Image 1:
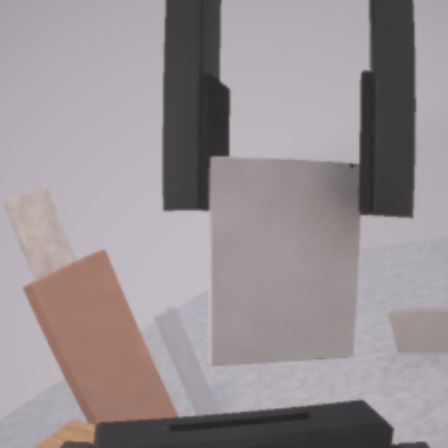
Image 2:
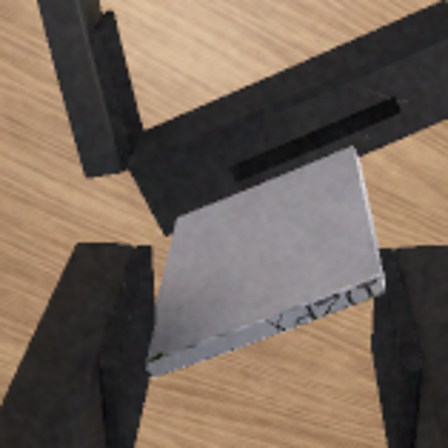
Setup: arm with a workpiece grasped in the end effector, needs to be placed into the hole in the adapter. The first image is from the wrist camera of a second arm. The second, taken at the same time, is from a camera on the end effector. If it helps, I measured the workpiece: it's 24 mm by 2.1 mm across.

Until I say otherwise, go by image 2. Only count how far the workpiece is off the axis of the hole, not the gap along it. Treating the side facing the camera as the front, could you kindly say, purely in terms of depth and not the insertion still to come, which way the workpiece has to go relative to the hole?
Toward the front
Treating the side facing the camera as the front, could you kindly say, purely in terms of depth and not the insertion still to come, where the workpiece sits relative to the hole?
Behind it
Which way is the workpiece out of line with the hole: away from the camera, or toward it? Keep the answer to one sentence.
It is out of line away from the camera.
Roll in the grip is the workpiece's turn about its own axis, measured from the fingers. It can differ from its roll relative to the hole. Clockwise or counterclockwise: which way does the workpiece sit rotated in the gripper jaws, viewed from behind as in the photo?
Counterclockwise
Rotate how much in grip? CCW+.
-24.8°
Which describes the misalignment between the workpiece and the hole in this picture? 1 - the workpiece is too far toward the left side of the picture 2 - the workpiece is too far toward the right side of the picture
1
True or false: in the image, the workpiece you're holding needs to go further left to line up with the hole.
False
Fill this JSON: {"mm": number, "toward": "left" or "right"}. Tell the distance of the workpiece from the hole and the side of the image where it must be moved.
{"mm": 6.3, "toward": "right"}
